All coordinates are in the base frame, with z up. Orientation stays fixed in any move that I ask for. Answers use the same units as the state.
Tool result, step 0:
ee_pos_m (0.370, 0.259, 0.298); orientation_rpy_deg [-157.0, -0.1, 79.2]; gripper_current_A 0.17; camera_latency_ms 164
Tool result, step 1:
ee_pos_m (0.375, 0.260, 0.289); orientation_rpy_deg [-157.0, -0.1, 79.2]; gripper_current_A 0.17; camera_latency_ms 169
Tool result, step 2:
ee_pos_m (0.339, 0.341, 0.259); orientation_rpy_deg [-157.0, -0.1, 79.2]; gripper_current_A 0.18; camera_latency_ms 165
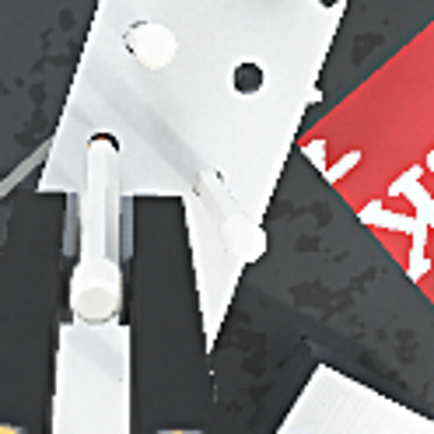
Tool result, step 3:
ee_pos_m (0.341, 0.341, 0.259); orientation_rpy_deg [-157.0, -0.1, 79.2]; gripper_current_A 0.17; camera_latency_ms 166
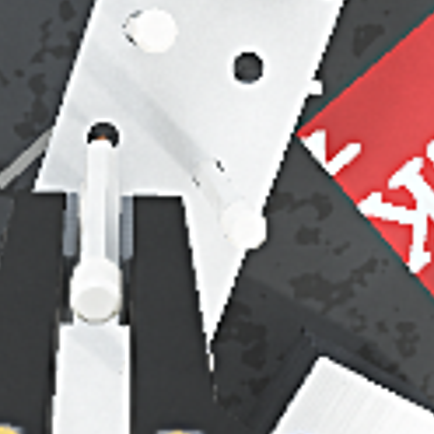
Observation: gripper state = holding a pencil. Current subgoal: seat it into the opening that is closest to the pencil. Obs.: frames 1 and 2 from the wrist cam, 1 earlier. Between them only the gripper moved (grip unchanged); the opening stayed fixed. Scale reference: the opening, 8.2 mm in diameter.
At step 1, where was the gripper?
(0.375, 0.260, 0.289)
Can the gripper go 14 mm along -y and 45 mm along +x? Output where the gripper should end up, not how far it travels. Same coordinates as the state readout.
(0.386, 0.327, 0.259)
